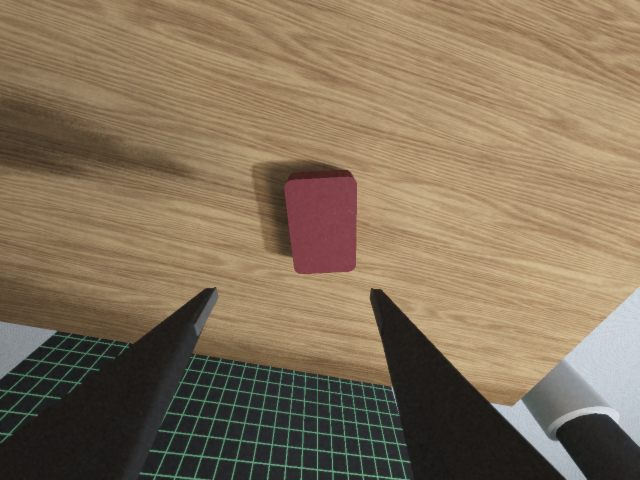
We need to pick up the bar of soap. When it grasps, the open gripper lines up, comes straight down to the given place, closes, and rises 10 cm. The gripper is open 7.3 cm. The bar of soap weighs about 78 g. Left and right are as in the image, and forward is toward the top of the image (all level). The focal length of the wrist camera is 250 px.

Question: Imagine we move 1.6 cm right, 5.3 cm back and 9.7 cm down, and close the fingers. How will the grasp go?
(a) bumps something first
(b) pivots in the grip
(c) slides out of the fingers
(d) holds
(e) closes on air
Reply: e
